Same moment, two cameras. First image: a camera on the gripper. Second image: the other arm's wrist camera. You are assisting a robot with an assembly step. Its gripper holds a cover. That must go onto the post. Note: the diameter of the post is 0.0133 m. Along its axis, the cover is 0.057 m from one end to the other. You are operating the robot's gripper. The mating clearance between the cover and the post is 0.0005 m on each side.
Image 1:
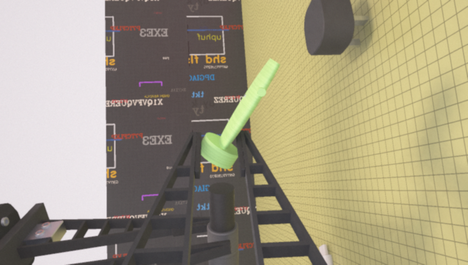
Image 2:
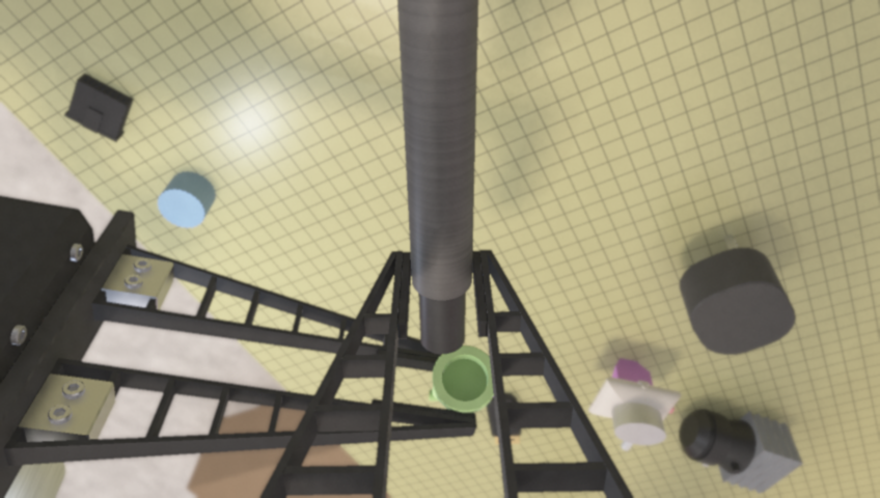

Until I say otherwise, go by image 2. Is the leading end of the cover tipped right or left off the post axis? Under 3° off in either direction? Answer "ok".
ok

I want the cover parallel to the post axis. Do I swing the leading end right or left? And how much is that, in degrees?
left, 1°

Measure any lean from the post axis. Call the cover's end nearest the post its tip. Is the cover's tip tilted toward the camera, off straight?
Yes.

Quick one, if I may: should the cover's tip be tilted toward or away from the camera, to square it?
Away

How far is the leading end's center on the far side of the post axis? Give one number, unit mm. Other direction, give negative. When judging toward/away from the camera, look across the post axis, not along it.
-2.8

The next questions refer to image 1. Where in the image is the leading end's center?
(214, 157)

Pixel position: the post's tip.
(221, 188)

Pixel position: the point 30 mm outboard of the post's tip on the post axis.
(219, 132)

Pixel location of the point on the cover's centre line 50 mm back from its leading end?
(267, 74)

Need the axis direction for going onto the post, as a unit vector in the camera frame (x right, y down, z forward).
[0.02, 0.95, 0.31]

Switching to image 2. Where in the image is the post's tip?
(442, 337)

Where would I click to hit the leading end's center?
(465, 377)

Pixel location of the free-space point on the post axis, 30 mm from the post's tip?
(443, 403)

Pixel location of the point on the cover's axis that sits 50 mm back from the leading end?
(461, 397)

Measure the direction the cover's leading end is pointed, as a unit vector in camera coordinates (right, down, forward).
[-0.01, -0.33, -0.94]

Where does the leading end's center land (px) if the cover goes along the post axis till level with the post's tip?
(465, 344)

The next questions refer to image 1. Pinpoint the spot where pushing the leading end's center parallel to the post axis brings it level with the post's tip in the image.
(215, 182)

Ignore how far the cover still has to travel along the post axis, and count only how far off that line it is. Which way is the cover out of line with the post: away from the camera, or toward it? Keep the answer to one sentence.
It is out of line away from the camera.
